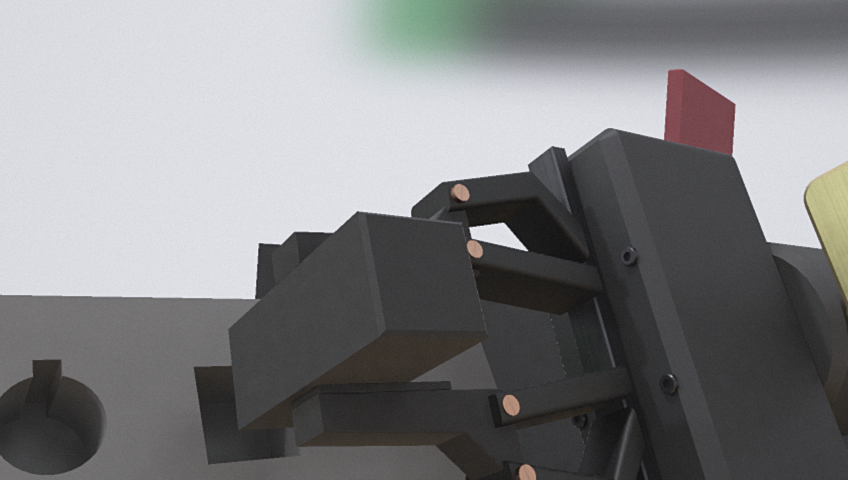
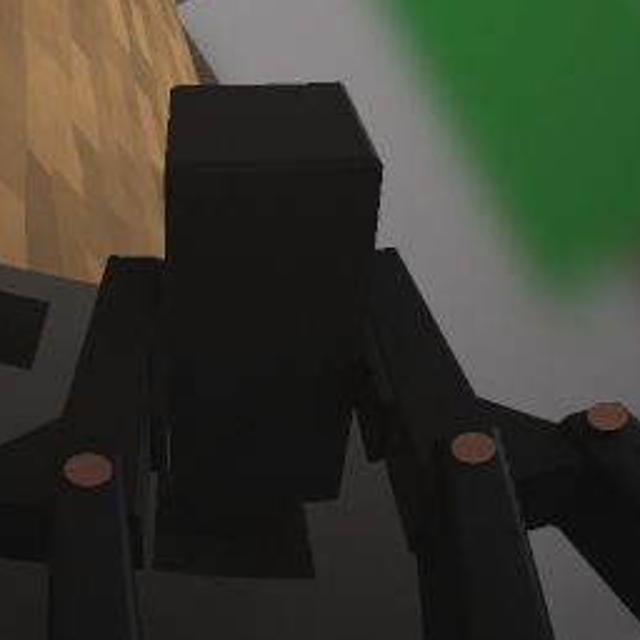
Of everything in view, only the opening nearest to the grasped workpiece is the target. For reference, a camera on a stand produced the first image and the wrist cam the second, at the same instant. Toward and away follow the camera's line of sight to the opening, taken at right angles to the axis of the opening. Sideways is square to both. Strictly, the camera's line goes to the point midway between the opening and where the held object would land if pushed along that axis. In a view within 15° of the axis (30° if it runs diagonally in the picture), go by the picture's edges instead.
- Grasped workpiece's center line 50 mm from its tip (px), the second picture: (263, 207)
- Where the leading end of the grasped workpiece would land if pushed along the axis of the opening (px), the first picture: (251, 415)
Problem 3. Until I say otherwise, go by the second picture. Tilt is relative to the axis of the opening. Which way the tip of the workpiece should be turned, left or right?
It should be turned to the left.
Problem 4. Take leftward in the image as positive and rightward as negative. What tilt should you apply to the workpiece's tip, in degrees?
9.0°
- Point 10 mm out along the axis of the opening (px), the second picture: (244, 489)
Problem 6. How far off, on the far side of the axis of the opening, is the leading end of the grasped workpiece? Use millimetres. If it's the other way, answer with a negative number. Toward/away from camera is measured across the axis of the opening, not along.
0
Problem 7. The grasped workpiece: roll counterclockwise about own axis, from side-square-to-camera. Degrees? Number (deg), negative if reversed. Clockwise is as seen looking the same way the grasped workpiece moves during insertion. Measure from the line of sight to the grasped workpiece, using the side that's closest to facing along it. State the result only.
5.6
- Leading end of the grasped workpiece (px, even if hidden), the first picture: (279, 378)
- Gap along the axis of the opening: 19 mm
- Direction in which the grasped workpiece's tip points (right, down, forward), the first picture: [-0.55, 0.42, 0.72]
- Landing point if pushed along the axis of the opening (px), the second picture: (225, 521)
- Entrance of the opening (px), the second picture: (232, 521)
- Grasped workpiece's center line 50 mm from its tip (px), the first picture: (389, 300)
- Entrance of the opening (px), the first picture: (250, 410)
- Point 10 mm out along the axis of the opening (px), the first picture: (264, 392)
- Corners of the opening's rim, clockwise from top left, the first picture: (193, 366), (288, 364), (308, 455), (208, 464)
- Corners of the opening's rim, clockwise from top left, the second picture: (158, 464), (299, 475), (316, 579), (152, 570)
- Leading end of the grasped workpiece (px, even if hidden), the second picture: (250, 454)
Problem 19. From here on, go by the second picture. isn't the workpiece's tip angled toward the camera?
no
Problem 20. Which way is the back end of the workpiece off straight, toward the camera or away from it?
Toward the camera, by 5.3°.
